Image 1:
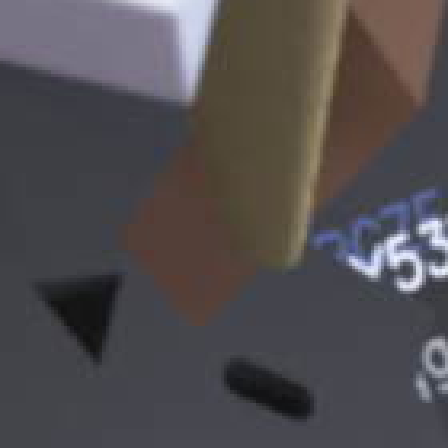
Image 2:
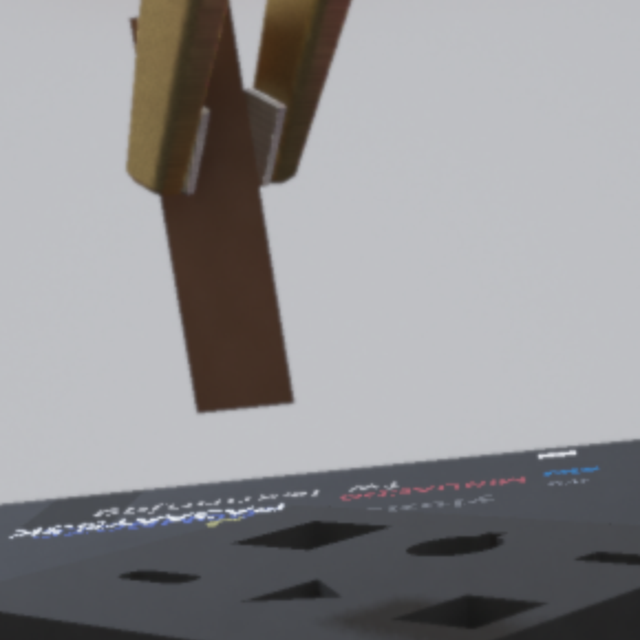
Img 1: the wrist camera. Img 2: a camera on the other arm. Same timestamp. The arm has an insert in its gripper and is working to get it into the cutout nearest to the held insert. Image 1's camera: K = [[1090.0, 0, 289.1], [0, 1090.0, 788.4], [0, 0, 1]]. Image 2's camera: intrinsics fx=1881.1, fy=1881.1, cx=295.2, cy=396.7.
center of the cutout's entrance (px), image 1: (84, 307)
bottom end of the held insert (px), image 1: (177, 267)
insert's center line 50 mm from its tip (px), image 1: (312, 108)
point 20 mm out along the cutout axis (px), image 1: (114, 275)
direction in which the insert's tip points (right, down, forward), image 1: [-0.44, -0.02, 0.90]
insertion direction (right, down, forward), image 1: [-0.44, -0.11, 0.89]
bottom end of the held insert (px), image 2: (254, 402)
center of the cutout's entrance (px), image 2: (300, 592)
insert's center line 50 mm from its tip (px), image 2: (209, 127)
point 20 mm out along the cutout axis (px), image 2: (287, 483)
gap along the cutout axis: 34.6 mm
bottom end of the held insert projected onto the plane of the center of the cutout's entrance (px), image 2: (276, 589)
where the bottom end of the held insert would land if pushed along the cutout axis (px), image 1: (116, 324)
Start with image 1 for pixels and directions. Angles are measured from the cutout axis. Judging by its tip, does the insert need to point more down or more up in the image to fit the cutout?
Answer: up
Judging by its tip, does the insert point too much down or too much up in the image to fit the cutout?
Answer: down
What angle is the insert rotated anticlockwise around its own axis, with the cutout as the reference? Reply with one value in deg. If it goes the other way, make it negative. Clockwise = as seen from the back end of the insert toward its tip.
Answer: 1
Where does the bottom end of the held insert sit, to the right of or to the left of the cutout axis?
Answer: right
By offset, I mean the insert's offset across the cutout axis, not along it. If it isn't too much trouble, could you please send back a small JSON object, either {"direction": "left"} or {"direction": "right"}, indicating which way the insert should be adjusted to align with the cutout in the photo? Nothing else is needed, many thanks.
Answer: {"direction": "left"}
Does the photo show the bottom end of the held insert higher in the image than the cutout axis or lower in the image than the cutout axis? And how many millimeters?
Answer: lower, 2.2 mm
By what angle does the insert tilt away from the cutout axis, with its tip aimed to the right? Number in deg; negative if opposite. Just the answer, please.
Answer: 0
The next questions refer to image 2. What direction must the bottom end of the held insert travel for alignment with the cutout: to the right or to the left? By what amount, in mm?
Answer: right, 4.2 mm
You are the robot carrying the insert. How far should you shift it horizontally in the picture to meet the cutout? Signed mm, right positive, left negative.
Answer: +4.2 mm
